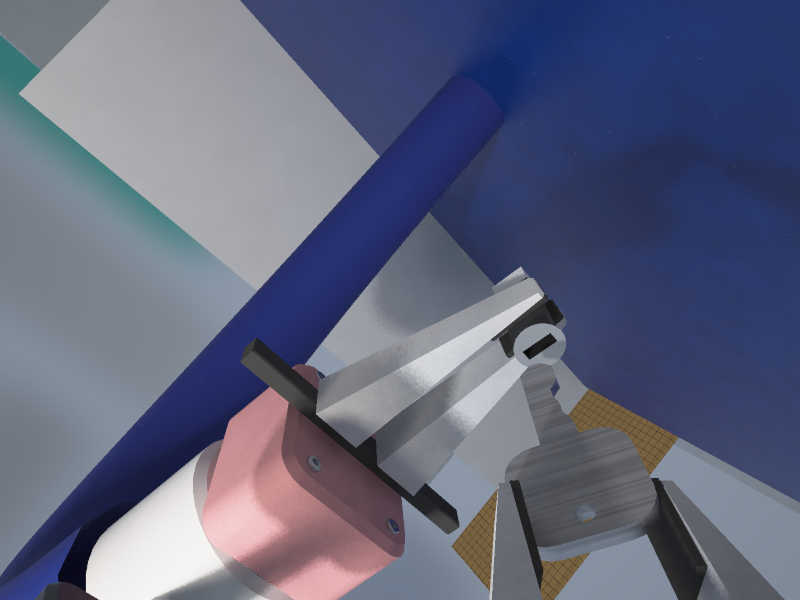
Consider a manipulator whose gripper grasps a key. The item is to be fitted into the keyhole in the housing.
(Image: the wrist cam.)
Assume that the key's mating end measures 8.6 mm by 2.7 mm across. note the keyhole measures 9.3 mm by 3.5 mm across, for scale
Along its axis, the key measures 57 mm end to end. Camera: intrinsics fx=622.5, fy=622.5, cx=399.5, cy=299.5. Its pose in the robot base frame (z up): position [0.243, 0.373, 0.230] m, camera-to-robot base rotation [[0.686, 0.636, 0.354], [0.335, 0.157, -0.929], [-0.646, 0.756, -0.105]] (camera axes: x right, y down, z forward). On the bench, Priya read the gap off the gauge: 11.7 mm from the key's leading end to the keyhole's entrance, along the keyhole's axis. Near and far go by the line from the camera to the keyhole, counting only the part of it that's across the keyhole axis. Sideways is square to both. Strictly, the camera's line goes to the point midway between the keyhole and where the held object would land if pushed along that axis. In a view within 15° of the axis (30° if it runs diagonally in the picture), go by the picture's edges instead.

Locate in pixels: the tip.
(535, 368)
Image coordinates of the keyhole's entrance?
(539, 346)
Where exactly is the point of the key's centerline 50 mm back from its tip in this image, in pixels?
(585, 512)
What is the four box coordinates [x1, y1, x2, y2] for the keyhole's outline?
[522, 332, 557, 359]
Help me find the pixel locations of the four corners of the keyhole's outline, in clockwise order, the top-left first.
(522, 351), (550, 332), (557, 340), (529, 359)
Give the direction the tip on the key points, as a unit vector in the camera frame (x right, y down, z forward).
[0.01, -0.43, 0.90]
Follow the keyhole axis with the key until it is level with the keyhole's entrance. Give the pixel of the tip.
(525, 345)
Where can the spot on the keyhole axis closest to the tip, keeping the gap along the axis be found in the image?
(550, 370)
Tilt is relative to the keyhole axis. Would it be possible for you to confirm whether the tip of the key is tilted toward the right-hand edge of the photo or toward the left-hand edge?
It is tilted toward the right-hand edge.
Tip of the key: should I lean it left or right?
Left.
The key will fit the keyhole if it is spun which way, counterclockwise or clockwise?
counterclockwise
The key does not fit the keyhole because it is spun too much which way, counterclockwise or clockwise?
clockwise
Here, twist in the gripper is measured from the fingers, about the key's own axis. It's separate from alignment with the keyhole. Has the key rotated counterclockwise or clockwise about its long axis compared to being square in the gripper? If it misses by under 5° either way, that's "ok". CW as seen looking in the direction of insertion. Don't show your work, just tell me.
Counterclockwise
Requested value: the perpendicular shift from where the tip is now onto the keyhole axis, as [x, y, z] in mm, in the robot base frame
[3.1, 1.1, -2.3]
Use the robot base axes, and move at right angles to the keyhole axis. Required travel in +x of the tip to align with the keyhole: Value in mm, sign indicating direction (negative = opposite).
3.1
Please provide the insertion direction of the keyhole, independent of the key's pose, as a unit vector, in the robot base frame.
[0.00, -0.91, -0.42]
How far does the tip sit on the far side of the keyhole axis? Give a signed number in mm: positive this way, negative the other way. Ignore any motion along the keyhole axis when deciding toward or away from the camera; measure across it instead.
-2.1
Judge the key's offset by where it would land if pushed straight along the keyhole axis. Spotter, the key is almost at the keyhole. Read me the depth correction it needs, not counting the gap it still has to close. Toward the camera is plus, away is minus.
-2.1 mm
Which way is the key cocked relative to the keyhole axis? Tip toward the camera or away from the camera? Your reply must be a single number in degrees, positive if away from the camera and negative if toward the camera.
2
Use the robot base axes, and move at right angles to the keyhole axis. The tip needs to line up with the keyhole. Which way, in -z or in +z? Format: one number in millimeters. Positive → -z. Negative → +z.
2.3
